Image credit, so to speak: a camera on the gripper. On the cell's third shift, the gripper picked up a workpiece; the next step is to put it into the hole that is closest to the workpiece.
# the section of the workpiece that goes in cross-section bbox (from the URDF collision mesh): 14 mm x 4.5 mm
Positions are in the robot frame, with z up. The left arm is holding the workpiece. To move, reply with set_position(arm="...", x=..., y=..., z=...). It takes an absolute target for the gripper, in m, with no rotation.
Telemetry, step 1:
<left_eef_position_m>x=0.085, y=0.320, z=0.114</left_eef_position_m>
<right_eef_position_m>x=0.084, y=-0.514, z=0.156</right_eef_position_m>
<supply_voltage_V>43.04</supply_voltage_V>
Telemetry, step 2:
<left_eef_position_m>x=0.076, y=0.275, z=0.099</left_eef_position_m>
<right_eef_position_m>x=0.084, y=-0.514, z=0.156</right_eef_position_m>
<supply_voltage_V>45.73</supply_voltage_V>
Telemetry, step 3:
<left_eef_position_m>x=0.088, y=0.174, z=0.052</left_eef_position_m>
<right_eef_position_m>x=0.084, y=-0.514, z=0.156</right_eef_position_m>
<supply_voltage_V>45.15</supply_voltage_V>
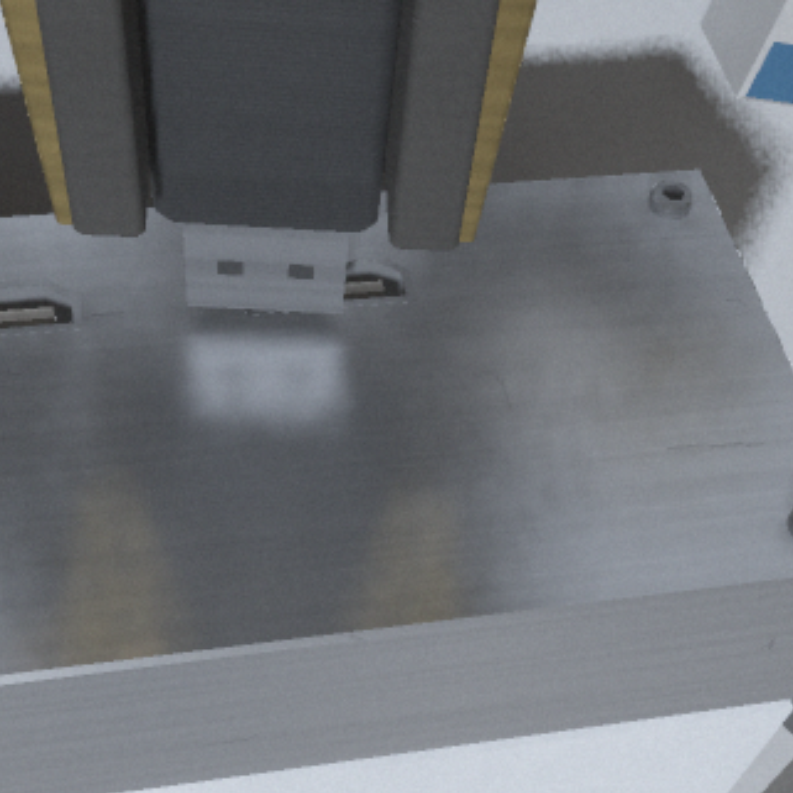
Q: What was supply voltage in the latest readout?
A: 45.15 V
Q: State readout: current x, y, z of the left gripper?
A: x=0.088, y=0.174, z=0.052
